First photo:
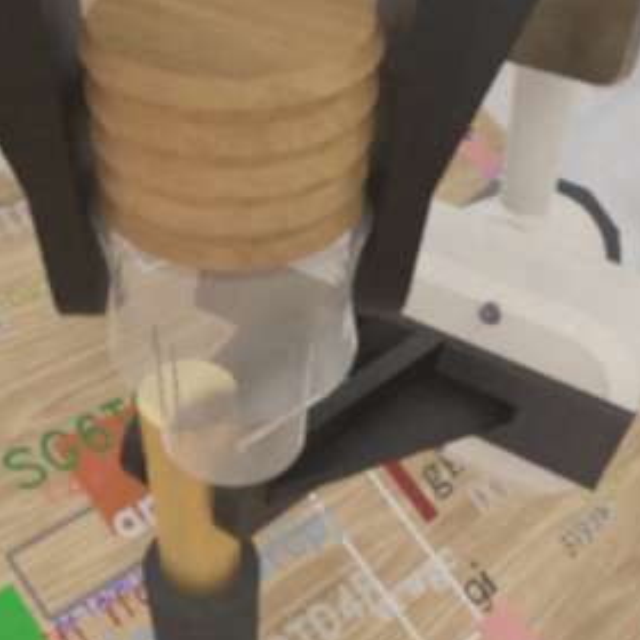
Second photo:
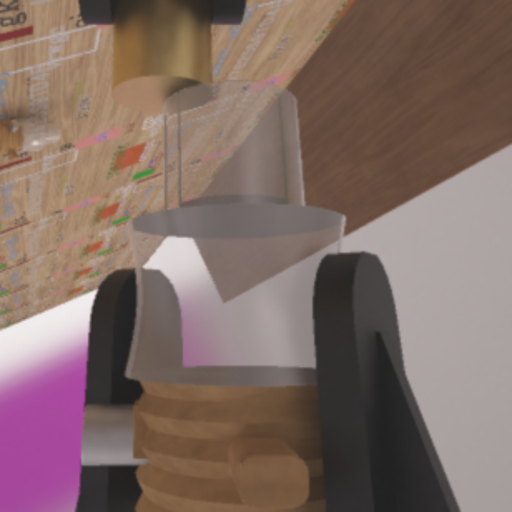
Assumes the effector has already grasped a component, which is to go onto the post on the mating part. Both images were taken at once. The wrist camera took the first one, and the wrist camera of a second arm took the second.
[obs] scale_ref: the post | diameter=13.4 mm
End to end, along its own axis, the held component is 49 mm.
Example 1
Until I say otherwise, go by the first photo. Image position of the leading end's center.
(232, 431)

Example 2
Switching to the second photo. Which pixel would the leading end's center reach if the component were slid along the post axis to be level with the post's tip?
(228, 101)

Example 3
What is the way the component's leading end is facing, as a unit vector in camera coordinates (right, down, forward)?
[-0.01, -0.95, 0.30]

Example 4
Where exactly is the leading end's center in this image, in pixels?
(228, 105)

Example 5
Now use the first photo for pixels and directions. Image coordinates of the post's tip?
(187, 394)

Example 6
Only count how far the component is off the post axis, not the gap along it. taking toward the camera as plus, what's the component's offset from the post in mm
+7.4 mm

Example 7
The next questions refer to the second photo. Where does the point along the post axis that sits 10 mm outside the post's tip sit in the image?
(162, 169)

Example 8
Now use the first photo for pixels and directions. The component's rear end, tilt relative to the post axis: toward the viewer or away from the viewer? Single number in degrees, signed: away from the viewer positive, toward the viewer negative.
0

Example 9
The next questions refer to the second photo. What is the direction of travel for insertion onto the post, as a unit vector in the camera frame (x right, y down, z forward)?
[0.00, -0.96, 0.29]

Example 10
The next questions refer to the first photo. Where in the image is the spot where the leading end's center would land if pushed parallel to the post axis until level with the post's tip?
(233, 434)

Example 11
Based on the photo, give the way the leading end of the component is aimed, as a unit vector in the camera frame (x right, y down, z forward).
[0.00, 0.63, 0.78]

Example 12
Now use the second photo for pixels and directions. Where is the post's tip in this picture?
(162, 95)

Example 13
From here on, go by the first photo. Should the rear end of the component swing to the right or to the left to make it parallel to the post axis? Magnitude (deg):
0 degrees

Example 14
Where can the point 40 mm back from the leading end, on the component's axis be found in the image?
(231, 126)

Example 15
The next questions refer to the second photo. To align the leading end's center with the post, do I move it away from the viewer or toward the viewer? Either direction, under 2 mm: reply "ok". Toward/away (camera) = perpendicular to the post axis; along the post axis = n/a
toward
